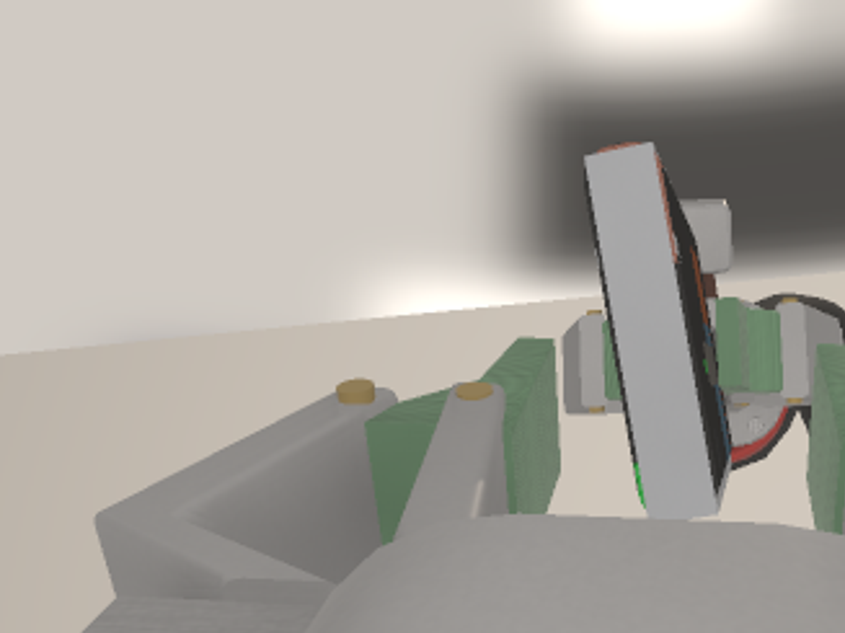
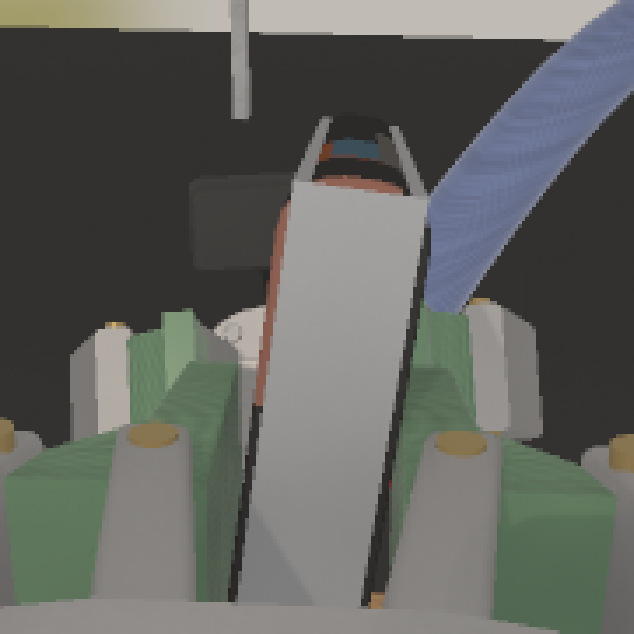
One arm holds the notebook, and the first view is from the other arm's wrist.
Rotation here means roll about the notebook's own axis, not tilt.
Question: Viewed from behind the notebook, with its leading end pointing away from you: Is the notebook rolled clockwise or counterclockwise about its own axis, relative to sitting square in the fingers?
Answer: clockwise
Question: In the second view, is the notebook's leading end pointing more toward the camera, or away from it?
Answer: away
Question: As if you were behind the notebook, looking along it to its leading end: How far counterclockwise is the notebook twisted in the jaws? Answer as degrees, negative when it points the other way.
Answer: -7
